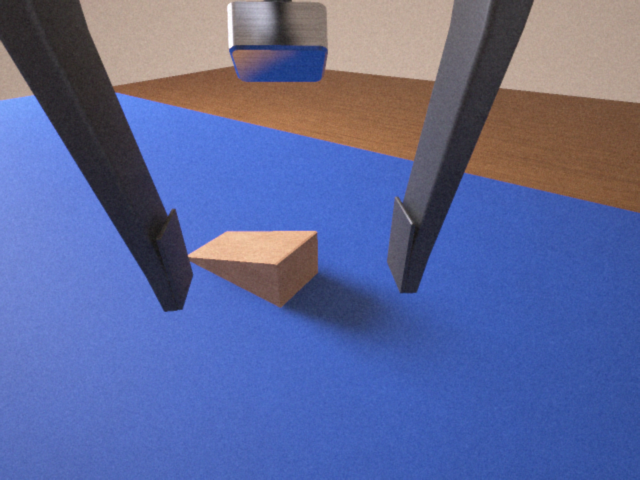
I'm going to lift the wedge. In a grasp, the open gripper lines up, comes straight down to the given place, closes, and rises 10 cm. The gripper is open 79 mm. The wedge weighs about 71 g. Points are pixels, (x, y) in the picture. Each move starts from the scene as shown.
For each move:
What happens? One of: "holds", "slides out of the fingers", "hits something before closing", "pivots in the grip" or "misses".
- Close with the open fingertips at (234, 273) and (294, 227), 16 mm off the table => holds
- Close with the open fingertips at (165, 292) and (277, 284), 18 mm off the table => hits something before closing
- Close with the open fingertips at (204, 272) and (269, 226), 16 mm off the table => holds
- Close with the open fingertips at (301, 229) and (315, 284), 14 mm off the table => slides out of the fingers
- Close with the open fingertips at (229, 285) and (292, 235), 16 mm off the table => holds
